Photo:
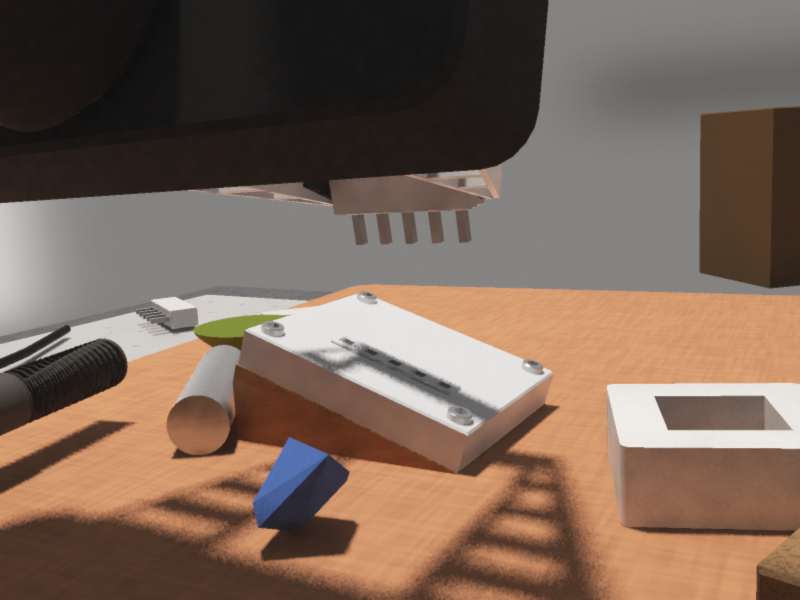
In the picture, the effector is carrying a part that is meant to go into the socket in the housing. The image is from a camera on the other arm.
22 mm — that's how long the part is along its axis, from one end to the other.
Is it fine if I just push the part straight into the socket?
Not yet. Swing the part's rear end 21 deg right and 3 deg closer to the camera, pivoting on its leading end. Shift the part 3.0 mm right and 1.1 mm closer to the camera. Then push it straight in.
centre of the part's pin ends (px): (411, 242)
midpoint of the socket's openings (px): (394, 361)
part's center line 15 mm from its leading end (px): (404, 187)
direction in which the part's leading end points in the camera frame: [0.14, 0.96, 0.26]
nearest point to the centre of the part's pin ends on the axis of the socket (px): (422, 246)
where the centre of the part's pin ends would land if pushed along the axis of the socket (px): (384, 357)
